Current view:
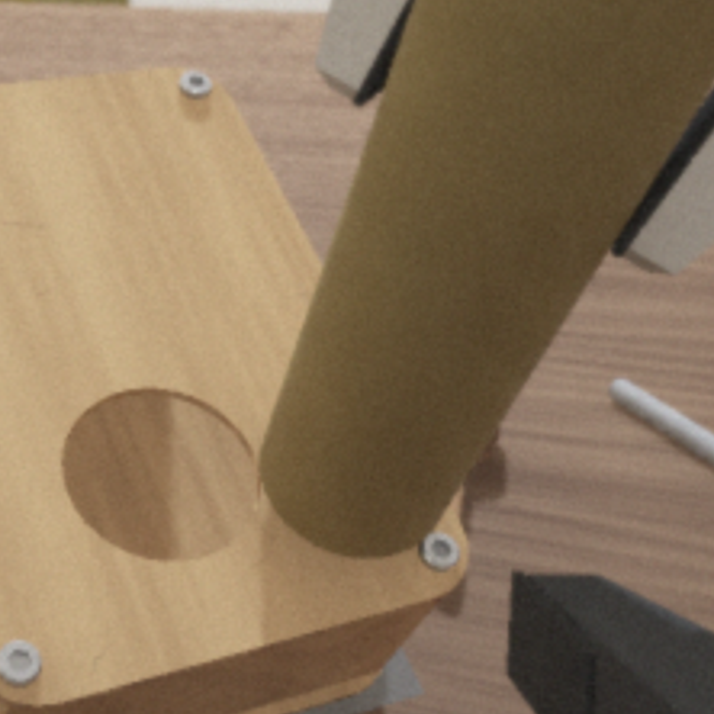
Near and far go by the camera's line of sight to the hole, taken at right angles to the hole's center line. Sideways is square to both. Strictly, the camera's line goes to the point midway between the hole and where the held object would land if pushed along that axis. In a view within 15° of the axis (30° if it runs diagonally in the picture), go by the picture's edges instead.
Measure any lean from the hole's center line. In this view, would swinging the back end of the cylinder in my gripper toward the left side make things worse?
Yes

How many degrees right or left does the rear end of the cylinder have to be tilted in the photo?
4° right.

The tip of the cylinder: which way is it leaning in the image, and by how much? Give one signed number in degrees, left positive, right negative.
-4°

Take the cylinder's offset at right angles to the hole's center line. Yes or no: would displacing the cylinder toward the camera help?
Yes

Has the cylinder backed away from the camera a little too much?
Yes

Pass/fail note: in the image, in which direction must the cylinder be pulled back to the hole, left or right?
Left

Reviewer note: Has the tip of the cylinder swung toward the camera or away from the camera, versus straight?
The tip has swung 3° away from the camera.

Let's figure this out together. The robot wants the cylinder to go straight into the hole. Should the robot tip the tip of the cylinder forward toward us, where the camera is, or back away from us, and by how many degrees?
Forward toward us, 3 degrees.

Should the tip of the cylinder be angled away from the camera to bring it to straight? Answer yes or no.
no
